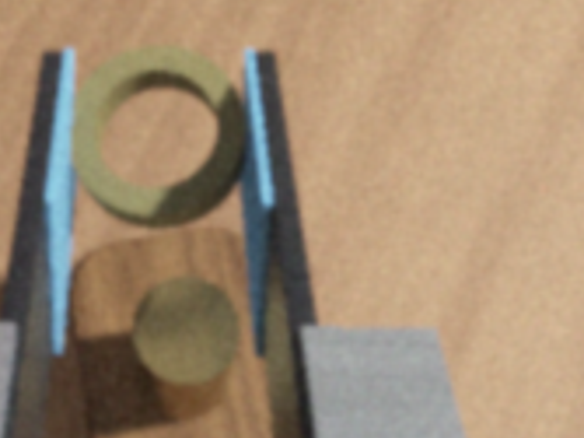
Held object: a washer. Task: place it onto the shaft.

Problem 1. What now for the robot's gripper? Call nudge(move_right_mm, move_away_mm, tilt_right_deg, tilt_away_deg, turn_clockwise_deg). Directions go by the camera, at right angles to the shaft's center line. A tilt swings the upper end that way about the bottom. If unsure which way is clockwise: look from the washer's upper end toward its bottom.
nudge(4.7, -18.7, 7, 1, 0)

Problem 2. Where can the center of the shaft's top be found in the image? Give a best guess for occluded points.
(186, 329)

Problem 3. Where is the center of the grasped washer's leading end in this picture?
(161, 144)

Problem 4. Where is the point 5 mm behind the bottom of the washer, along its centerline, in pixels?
(156, 131)

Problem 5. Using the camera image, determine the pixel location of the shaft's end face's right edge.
(240, 332)

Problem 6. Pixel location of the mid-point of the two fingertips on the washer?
(158, 119)

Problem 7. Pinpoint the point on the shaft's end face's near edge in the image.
(184, 384)

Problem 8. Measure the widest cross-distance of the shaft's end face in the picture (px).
109 px

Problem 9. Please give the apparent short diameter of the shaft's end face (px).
106 px

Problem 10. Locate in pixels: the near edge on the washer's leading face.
(157, 229)

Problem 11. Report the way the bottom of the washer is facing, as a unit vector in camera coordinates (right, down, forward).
[0.17, 0.45, 0.88]

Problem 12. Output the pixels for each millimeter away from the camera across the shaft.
6.6

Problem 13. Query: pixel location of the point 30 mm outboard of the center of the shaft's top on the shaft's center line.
(191, 274)

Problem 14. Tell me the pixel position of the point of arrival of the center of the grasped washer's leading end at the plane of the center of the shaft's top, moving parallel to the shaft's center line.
(160, 208)

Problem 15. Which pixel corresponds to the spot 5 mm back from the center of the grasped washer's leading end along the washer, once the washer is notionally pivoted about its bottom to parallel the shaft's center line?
(161, 131)
